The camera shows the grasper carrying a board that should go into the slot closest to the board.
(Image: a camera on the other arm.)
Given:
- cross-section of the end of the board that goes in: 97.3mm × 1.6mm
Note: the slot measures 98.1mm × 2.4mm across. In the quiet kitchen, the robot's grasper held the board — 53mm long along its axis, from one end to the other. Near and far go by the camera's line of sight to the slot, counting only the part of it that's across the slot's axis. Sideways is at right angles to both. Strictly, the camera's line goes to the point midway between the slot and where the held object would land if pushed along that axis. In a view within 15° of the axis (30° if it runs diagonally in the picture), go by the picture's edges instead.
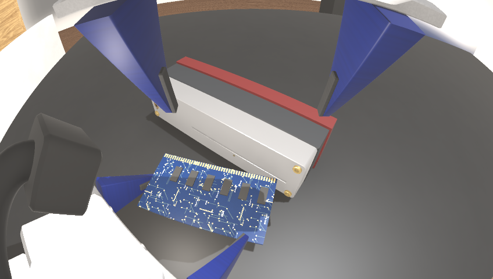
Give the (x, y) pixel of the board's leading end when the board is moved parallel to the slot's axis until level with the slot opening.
[230, 152]

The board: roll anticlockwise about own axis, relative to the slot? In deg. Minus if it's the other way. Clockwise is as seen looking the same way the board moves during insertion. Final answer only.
1

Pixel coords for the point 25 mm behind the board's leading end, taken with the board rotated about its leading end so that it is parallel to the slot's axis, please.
[196, 187]

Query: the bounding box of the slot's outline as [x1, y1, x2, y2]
[193, 127, 284, 181]

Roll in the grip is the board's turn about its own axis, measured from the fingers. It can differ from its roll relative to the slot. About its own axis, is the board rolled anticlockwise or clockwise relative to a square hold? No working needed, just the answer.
clockwise

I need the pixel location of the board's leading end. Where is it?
[217, 166]

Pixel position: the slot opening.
[234, 152]

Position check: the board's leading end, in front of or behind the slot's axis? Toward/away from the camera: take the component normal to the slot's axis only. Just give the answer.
behind

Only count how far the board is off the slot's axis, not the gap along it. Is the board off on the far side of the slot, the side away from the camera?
Yes

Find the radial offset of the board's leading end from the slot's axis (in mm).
5 mm
